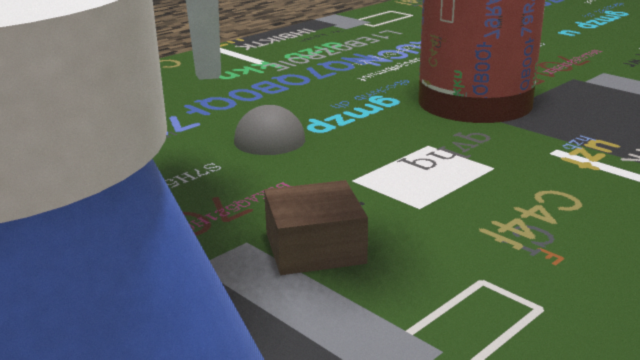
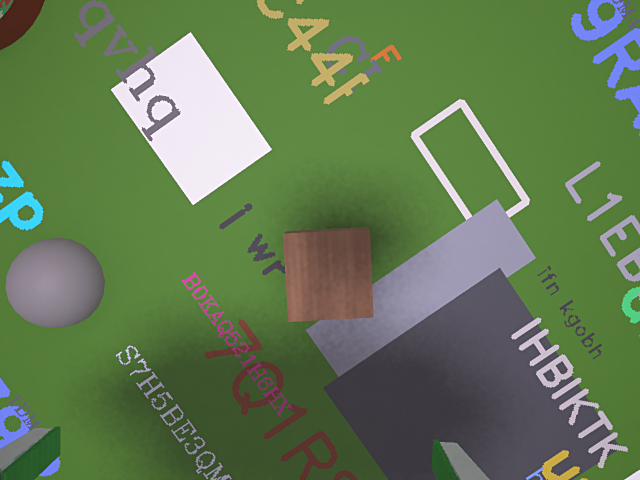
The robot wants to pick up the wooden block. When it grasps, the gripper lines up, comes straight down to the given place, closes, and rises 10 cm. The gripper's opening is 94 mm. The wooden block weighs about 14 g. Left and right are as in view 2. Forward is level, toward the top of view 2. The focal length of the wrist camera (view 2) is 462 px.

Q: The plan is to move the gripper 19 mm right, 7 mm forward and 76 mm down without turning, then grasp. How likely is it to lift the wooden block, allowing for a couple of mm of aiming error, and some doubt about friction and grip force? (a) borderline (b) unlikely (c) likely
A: b

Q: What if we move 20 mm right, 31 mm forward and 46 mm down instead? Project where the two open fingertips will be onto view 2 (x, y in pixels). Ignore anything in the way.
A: (187, 288) and (457, 298)

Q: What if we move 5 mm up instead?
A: (48, 451) and (437, 465)

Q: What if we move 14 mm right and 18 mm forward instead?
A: (116, 370) and (490, 384)

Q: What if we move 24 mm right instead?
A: (155, 440) and (525, 452)

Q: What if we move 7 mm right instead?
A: (88, 440) and (458, 453)

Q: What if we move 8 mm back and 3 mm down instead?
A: (69, 462) and (428, 474)
